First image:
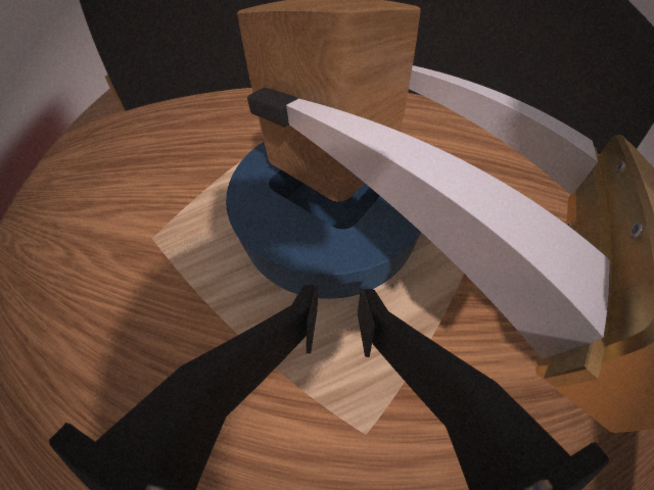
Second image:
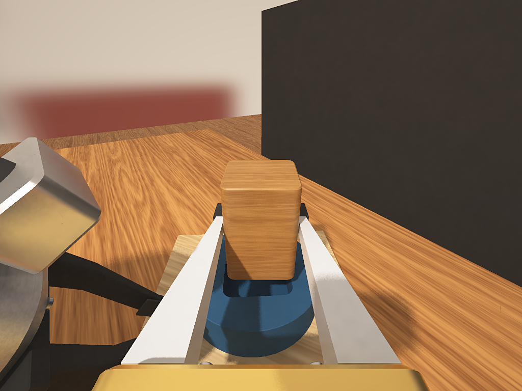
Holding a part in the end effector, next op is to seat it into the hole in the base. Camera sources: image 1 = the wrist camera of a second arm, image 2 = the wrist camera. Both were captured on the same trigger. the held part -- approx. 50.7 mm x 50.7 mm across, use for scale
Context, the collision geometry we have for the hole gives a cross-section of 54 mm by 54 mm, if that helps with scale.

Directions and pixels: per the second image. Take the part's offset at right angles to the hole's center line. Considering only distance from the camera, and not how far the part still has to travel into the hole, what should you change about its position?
Move it closer to the camera

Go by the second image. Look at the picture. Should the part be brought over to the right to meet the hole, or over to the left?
left

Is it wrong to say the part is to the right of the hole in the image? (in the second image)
No

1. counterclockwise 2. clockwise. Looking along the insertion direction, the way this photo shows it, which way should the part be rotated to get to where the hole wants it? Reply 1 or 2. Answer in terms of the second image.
1

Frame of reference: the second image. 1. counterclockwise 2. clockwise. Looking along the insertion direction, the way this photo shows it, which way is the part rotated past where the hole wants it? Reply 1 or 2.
2

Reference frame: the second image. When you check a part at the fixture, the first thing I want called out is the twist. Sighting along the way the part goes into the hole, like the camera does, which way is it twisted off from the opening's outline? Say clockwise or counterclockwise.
clockwise
